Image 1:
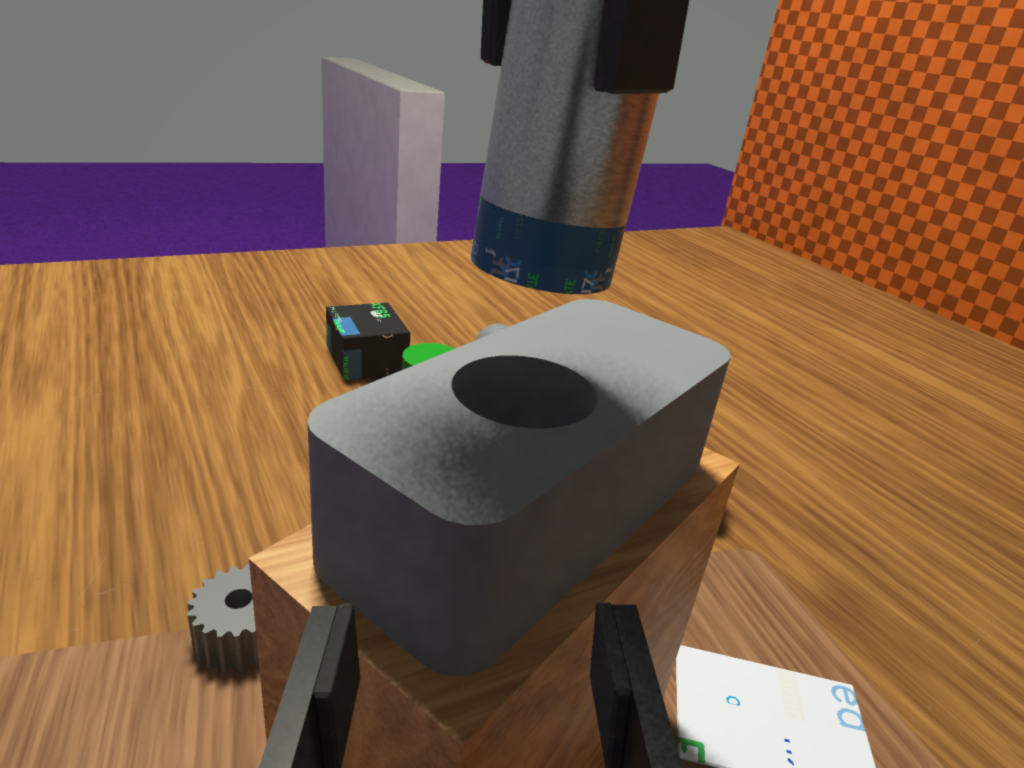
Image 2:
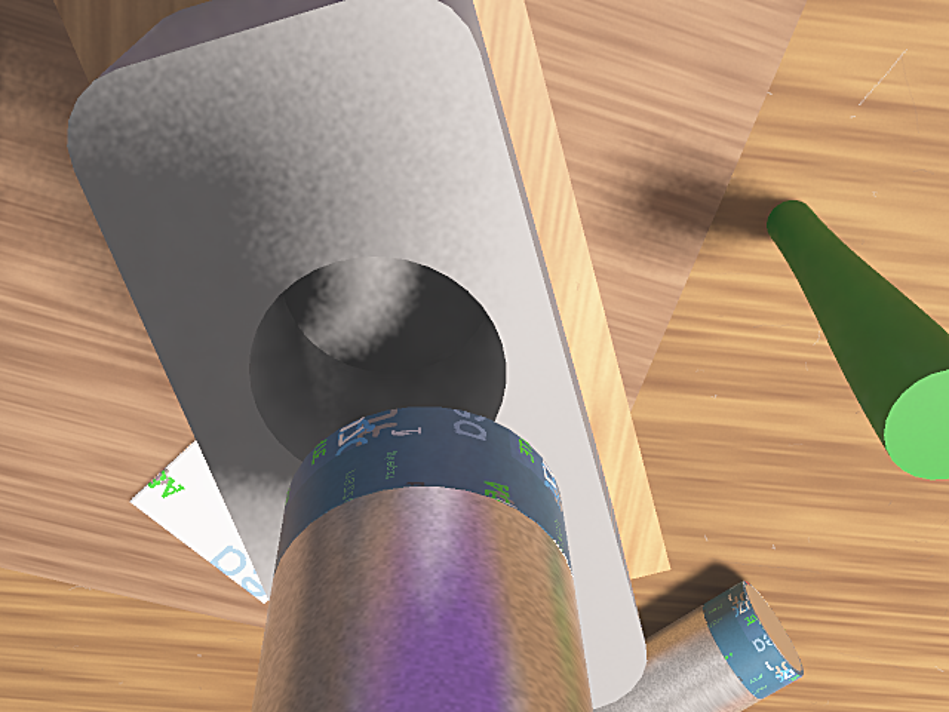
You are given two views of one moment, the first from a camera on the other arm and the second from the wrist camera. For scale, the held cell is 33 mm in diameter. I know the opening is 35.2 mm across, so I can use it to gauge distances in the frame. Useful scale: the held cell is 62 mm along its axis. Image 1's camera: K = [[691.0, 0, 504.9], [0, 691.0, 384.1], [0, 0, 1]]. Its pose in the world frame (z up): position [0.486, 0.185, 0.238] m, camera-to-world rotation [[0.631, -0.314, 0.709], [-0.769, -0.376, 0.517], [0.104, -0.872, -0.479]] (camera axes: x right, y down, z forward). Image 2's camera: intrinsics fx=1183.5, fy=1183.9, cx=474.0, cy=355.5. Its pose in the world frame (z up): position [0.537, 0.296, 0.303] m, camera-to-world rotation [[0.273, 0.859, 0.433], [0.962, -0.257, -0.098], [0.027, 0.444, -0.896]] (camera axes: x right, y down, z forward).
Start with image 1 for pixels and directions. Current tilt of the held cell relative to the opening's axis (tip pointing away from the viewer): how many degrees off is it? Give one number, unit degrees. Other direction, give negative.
-4
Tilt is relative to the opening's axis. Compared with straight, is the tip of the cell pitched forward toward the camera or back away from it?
The tip is pitched forward toward the camera.
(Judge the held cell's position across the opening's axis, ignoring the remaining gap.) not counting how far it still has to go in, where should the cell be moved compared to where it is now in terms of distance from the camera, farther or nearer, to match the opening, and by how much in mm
nearer, 8.4 mm
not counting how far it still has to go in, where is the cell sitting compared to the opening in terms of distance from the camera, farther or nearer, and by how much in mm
farther, 8.4 mm
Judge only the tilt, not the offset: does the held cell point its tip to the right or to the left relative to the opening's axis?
left
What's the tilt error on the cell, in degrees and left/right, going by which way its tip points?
4° left
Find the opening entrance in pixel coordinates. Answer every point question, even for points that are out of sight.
[524, 388]
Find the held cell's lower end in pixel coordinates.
[540, 270]
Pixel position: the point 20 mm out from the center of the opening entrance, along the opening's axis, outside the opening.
[535, 311]
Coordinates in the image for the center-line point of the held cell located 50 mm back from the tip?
[589, 32]
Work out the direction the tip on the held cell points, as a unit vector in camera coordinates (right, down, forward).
[-0.18, 0.89, 0.42]
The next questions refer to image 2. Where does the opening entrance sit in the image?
[378, 376]
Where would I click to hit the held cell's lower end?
[424, 519]
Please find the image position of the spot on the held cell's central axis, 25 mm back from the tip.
[423, 678]
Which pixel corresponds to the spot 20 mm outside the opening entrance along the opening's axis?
[370, 451]
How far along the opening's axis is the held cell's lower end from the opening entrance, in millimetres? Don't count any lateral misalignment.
26.9 mm
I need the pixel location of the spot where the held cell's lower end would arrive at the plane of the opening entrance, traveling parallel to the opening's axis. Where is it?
[426, 409]
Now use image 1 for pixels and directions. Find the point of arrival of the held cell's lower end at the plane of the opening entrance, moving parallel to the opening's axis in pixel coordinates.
[526, 372]
